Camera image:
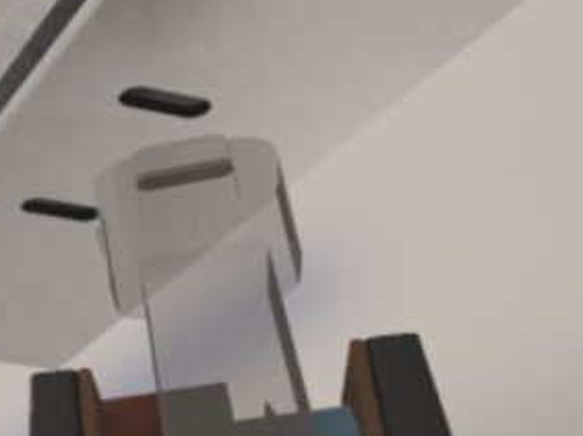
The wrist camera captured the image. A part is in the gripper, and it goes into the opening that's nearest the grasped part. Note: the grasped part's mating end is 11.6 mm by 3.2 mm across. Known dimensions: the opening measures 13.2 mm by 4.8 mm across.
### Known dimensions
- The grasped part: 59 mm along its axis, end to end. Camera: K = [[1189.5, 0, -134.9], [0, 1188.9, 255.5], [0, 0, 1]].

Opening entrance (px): x=165, y=102
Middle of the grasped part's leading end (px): x=178, y=147
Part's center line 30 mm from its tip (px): x=223, y=373
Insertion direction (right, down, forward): [0.00, -0.89, 0.46]
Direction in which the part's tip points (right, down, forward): [-0.05, -0.88, 0.47]
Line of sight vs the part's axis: 59°
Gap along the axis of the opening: 11 mm
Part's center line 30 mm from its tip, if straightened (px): x=211, y=374
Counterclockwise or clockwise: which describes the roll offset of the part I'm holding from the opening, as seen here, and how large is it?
Counterclockwise, 35°.
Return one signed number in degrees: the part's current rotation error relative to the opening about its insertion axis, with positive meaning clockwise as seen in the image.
-35
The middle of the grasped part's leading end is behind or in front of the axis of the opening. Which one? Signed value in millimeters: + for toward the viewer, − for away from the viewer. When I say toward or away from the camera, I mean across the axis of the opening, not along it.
6
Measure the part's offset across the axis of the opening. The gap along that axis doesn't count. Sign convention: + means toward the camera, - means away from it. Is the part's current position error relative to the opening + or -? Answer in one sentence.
The error is +.
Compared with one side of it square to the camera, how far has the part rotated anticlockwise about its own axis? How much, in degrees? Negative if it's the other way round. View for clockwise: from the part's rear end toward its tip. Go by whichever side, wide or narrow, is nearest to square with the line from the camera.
-2
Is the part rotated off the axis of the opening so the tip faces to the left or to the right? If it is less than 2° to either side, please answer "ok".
Left
